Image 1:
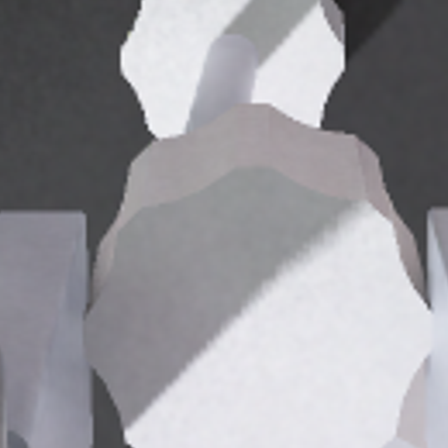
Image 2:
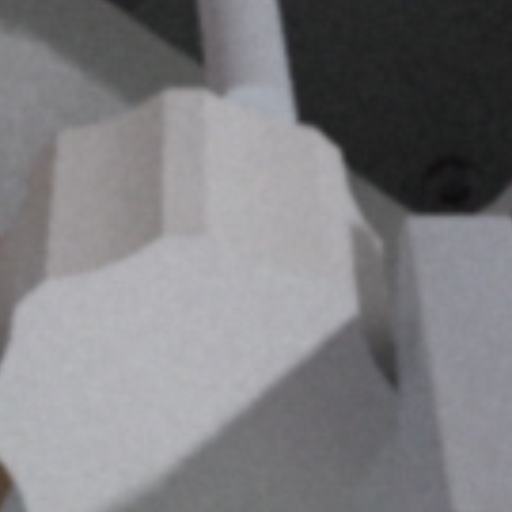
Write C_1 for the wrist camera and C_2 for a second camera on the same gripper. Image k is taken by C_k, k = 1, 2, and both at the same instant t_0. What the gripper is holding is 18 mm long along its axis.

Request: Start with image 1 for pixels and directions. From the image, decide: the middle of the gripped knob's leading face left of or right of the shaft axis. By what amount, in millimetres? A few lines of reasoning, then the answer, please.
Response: Leading end at [256, 253], shaft at [203, 185]
Gap along the axis ≈ 18.3 mm
Pushed straight on, it lands at [265, 186]
Its miss has a component of 61.6 px right
Scale that way ≈ 11.13 px/mm
Offset = 61.6 / 11.13 = 5.5 mm
Final answer: right, 5.5 mm
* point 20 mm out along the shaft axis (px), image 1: [186, 259]
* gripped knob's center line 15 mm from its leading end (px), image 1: [257, 321]
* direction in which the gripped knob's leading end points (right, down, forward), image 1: [0.01, -0.23, 0.97]
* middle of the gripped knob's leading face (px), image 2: [188, 258]
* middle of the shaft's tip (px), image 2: [253, 121]
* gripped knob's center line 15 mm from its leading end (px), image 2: [188, 390]
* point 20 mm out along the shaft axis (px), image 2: [274, 271]
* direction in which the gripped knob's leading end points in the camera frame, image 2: [0.00, -0.59, 0.80]
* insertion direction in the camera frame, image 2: [-0.05, -0.59, 0.80]
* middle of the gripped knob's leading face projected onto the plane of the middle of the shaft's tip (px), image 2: [176, 122]
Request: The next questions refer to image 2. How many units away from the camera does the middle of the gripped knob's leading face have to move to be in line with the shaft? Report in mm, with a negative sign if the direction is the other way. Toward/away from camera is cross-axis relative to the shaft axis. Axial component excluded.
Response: 0.7
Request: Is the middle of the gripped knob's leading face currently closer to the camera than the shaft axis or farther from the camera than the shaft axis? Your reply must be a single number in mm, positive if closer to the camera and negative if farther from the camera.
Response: 0.7
